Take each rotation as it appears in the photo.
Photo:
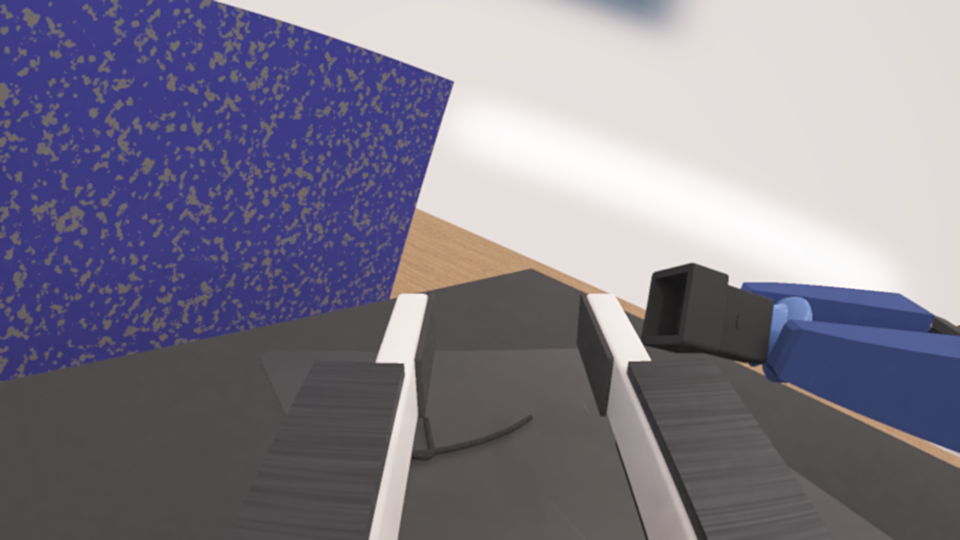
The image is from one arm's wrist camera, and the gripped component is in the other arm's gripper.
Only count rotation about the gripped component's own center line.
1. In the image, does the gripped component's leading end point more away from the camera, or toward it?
toward
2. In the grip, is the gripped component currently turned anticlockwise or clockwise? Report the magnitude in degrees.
29° anticlockwise
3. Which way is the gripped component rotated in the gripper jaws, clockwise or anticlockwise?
anticlockwise
